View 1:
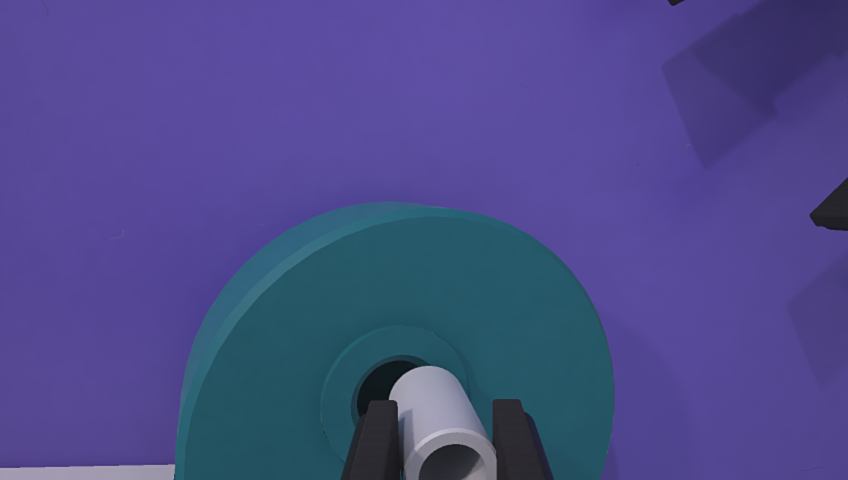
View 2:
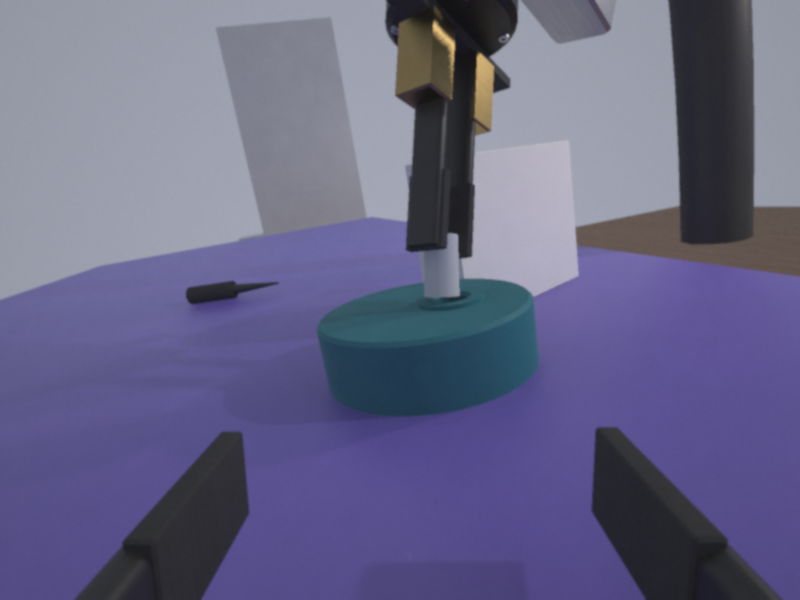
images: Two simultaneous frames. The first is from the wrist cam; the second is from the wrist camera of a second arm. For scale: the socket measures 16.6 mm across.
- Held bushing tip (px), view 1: (426,402)
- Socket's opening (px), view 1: (398,401)
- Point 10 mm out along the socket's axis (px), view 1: (414,421)
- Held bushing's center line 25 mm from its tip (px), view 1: (449,466)
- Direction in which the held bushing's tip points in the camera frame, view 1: [-0.14, -0.14, 0.98]
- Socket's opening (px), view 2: (449,296)
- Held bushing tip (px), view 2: (441,296)
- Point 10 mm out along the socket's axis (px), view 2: (447,276)
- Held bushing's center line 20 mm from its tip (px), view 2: (440,252)
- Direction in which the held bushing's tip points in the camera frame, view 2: [0.04, 1.00, 0.06]
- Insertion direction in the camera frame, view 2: [0.16, 0.96, 0.24]
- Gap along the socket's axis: 1.9 mm
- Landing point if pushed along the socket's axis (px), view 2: (442,300)
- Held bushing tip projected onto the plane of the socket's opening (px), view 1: (423,399)

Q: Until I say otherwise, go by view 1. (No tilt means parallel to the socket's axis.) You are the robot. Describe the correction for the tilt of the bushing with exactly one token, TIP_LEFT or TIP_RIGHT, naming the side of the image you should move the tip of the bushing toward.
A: TIP_LEFT

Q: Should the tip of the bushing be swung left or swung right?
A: It should be swung left.

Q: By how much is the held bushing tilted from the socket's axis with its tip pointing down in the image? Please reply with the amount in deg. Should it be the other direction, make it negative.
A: -1

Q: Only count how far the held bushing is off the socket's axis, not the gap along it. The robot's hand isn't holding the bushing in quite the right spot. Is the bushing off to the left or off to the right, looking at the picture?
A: It's off to the right.

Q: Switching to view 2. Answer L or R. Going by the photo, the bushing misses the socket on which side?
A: L

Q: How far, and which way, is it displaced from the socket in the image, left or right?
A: 3.6 mm left

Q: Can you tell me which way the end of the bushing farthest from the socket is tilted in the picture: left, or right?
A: Right

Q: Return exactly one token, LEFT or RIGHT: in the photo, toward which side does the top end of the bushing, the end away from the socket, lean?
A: RIGHT
